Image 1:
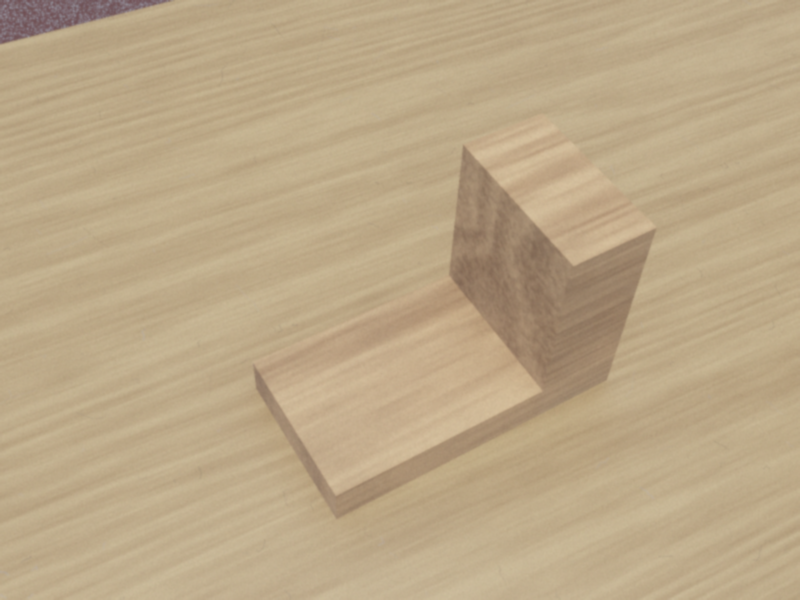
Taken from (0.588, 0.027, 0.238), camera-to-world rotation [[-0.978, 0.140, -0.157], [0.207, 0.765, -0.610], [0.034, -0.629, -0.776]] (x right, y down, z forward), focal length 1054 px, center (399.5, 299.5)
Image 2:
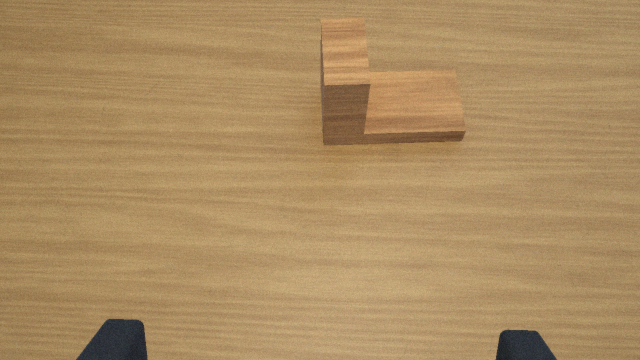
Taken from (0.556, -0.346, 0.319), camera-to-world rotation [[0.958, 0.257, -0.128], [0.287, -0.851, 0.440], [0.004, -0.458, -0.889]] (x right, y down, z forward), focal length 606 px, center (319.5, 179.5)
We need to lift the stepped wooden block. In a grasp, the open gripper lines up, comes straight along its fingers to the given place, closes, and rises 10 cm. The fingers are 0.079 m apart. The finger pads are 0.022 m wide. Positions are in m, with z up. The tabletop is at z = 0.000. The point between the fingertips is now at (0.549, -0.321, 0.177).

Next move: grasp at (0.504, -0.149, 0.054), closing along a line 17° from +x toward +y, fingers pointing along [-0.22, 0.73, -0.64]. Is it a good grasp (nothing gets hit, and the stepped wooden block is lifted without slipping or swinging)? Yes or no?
Yes
